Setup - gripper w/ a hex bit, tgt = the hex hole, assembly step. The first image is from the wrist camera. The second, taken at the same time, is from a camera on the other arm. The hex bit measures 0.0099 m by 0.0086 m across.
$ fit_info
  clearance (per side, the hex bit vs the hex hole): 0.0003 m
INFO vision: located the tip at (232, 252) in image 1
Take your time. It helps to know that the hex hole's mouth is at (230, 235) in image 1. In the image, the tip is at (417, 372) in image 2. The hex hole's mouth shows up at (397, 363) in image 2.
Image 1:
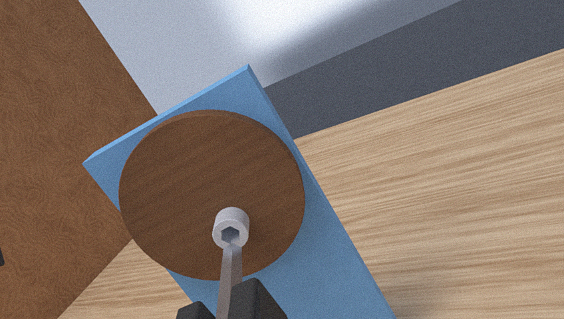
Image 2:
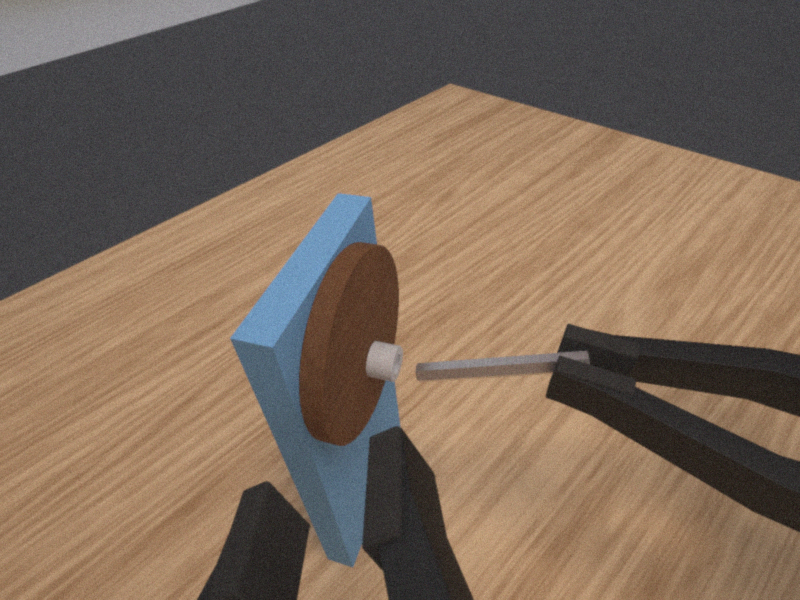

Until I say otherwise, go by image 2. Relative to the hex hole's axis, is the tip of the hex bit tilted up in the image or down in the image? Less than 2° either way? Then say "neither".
down
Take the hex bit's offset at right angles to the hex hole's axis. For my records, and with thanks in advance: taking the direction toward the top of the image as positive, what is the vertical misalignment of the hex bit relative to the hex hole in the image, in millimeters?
-2 mm
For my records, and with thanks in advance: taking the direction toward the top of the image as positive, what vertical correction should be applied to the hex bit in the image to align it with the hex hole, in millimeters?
+2 mm
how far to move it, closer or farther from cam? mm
closer, 3 mm
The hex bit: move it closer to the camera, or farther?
Closer
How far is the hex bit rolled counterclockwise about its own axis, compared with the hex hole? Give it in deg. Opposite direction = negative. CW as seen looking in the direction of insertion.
0
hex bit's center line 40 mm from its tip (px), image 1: (231, 286)
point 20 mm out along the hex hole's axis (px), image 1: (226, 258)
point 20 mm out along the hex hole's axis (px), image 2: (437, 372)
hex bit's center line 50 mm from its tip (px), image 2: (522, 365)
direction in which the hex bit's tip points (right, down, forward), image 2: [-0.96, 0.10, 0.27]
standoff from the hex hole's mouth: 10 mm
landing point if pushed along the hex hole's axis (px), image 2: (397, 368)
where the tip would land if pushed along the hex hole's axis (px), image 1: (234, 240)
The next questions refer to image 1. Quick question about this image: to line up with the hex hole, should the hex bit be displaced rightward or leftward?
It should be displaced leftward.
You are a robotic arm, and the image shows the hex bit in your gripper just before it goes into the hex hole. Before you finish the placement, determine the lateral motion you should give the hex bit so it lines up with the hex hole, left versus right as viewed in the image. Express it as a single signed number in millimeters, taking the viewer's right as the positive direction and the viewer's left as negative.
-2 mm
